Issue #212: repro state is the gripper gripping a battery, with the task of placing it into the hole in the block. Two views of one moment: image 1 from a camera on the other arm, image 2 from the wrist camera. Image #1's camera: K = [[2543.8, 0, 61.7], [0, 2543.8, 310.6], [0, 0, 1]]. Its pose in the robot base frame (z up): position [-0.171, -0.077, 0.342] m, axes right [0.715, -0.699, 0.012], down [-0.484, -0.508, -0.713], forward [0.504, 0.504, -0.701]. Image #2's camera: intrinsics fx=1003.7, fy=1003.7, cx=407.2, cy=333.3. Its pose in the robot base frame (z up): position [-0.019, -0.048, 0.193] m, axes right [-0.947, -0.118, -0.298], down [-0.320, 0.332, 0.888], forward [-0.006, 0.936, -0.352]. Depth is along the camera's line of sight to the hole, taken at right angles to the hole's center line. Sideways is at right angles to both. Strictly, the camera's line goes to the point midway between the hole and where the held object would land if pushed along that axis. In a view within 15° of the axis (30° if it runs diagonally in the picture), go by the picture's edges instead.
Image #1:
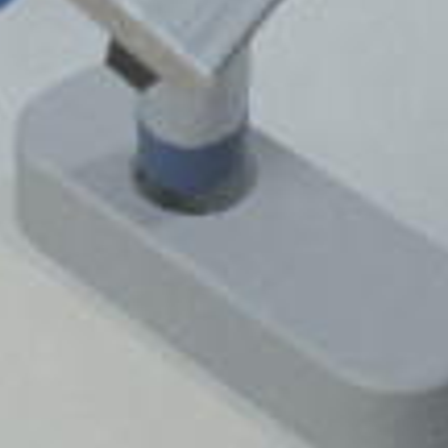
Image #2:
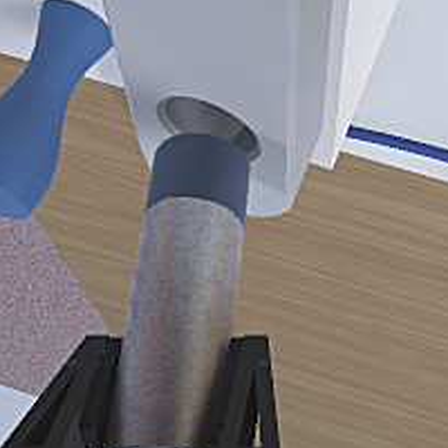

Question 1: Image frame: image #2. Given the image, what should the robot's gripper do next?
Tilt the battery's back end 12.1° to the left and 15.7° away from the viewer, pivoting on its tip. Move the battery 1.2 mm to the left and 0.9 mm away from the viewer. Then push it straight in.
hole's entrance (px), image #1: [193, 172]
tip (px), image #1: [191, 145]
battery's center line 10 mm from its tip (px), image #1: [192, 106]
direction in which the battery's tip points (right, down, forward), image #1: [0.04, 0.44, 0.90]
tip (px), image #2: [202, 163]
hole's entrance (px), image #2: [208, 131]
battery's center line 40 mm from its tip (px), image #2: [170, 400]
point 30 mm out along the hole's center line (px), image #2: [131, 303]
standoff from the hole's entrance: 5.8 mm
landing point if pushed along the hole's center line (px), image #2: [216, 132]
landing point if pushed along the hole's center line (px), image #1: [189, 179]

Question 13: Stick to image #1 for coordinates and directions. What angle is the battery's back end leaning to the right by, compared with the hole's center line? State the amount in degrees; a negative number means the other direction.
-1.6
